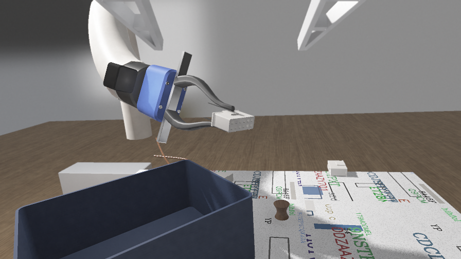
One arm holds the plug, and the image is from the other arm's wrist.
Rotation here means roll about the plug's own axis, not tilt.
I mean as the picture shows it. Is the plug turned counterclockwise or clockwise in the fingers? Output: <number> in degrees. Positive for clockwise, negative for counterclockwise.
-15
